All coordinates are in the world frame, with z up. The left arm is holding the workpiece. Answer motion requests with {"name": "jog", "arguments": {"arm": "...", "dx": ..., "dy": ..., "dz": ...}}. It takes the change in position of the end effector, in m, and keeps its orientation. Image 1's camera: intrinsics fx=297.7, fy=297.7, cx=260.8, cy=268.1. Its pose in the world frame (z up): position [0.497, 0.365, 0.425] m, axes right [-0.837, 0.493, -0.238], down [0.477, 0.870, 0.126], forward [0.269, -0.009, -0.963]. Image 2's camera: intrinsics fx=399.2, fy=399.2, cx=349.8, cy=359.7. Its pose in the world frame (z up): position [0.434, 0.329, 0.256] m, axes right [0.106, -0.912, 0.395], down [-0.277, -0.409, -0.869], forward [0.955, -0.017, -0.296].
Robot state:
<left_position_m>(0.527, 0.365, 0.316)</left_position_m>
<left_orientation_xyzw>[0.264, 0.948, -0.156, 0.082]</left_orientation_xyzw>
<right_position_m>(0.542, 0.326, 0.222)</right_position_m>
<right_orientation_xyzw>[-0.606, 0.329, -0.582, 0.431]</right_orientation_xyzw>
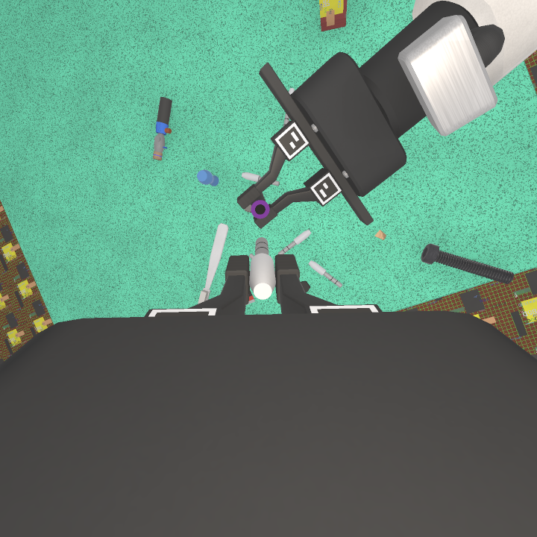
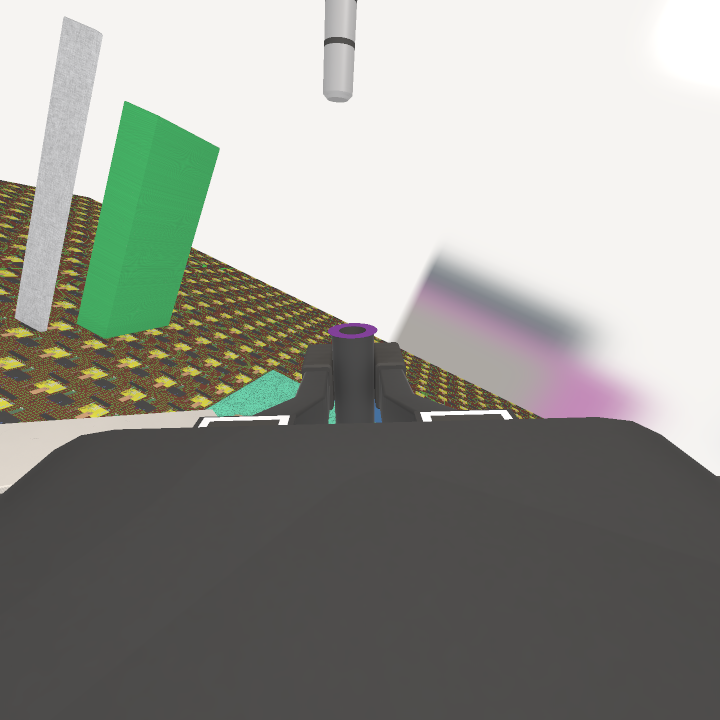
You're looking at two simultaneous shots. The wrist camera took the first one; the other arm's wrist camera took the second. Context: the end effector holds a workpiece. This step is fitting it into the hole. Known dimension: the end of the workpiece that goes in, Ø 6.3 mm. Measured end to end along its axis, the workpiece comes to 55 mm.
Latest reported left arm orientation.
[0.264, 0.948, -0.156, 0.082]
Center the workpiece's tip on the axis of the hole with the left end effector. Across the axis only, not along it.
{"name": "jog", "arguments": {"arm": "left", "dx": -0.005, "dy": -0.002, "dz": 0.001}}
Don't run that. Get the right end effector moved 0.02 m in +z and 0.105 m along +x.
{"name": "jog", "arguments": {"arm": "right", "dx": 0.105, "dy": 0.000, "dz": 0.020}}
